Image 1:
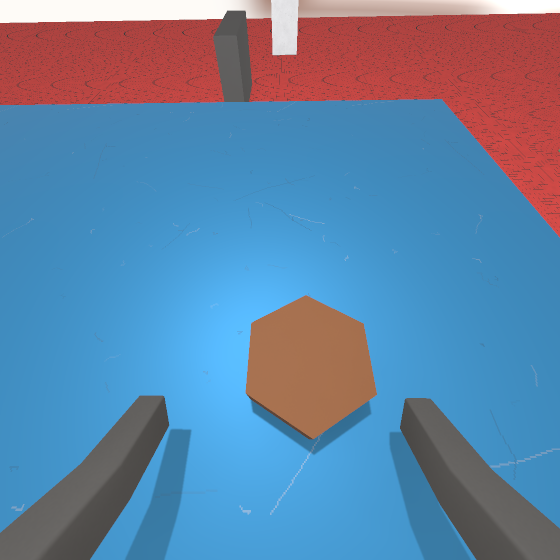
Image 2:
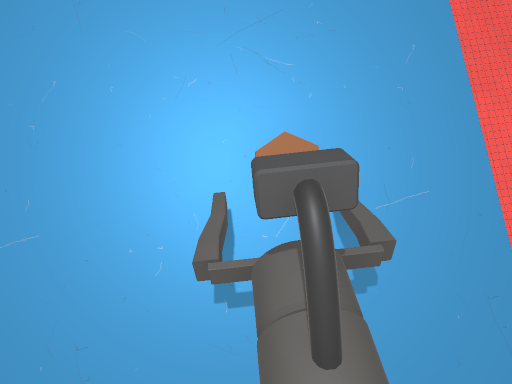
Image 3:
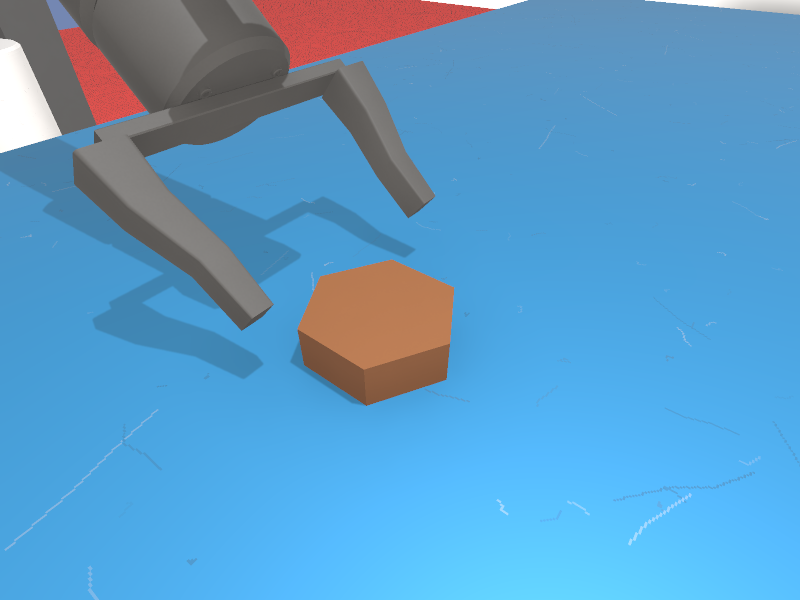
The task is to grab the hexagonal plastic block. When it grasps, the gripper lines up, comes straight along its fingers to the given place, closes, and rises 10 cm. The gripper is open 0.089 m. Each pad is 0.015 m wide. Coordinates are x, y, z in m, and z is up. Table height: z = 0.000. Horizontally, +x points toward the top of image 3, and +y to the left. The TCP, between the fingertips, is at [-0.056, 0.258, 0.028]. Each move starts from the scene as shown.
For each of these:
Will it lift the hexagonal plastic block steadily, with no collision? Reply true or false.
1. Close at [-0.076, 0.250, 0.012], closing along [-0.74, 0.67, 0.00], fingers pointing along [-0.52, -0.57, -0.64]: true
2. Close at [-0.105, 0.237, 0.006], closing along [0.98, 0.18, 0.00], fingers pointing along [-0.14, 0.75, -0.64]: false
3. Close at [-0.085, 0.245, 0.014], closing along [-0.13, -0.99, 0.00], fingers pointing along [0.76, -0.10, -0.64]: true
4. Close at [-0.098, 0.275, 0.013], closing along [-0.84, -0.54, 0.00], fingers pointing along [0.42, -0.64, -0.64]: false
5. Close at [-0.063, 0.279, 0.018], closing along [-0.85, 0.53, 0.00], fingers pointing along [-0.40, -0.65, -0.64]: false
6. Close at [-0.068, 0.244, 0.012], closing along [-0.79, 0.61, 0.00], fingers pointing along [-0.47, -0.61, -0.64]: true
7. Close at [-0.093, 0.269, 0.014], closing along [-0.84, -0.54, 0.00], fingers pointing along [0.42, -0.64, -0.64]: false
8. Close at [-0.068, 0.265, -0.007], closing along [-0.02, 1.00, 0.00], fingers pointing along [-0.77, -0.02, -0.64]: false
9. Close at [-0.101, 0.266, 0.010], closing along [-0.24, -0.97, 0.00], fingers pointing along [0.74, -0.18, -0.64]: false
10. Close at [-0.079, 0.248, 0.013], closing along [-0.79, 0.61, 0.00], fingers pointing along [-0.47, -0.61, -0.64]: true
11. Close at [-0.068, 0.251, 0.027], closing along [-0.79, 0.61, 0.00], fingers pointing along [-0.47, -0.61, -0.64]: false
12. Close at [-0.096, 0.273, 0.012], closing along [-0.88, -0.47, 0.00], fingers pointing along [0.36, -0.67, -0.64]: false
